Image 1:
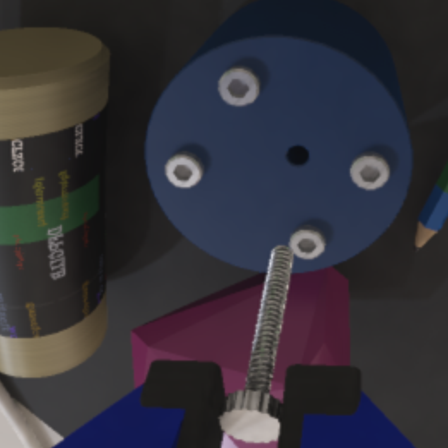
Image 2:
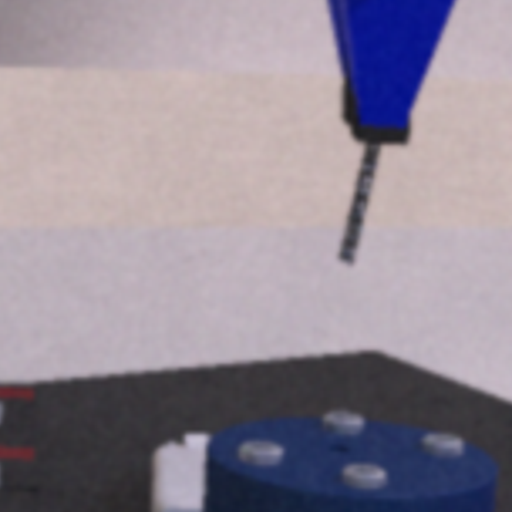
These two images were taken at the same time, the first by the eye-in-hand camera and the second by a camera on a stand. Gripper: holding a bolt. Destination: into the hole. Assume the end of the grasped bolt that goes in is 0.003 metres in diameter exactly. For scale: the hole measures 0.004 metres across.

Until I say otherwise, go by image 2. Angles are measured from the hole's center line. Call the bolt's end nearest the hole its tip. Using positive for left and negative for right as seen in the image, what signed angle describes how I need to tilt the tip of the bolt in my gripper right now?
-9°
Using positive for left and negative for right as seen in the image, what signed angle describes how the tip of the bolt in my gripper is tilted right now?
9°
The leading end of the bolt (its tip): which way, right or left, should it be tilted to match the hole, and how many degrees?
Right, 9°
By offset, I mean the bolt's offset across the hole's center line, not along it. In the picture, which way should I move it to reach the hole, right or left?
right
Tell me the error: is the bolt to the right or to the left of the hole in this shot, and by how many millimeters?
To the left, 0.6 millimeters
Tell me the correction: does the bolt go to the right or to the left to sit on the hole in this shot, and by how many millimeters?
To the right, 0.6 millimeters
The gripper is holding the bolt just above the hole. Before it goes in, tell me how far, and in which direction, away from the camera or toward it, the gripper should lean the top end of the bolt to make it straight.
2 degrees, away from the camera
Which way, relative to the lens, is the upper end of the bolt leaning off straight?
Toward the lens
